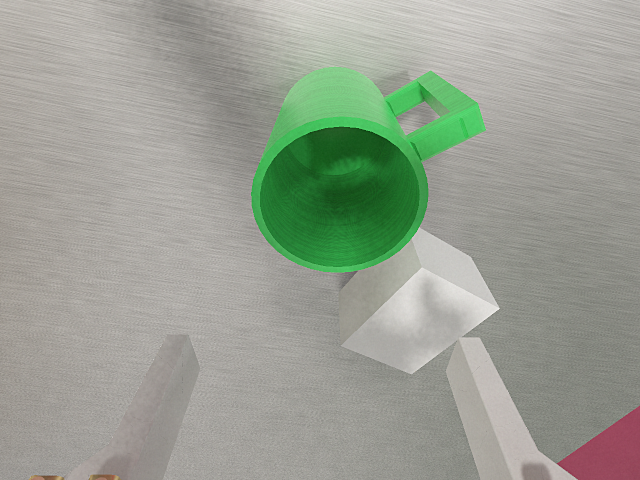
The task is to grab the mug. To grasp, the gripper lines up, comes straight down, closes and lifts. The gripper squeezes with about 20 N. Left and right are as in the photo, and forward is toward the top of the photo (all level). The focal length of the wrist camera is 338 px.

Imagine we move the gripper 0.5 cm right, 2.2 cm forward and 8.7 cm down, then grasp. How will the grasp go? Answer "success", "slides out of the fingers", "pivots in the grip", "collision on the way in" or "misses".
success
